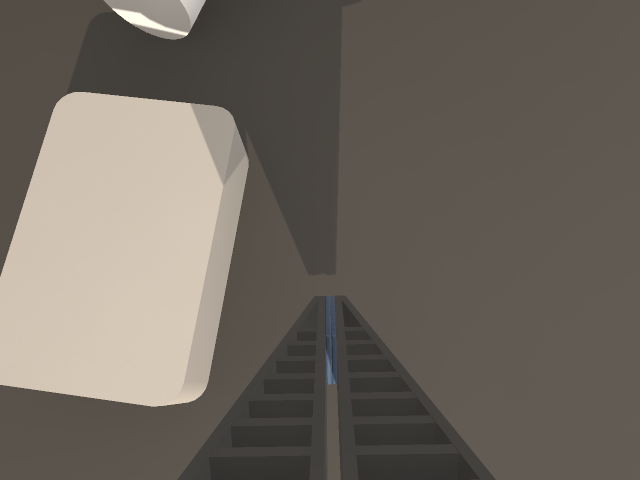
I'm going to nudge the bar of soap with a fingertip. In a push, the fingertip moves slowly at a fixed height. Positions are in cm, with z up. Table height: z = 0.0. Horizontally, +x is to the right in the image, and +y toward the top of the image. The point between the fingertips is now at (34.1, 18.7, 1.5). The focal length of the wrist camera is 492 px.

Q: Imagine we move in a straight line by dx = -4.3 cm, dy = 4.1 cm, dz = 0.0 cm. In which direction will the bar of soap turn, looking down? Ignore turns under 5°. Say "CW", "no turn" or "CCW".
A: CCW

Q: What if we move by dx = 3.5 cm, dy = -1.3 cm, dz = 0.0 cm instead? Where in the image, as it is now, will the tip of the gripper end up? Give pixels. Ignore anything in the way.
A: (454, 362)

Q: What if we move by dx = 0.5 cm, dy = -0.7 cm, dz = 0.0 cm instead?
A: (346, 341)
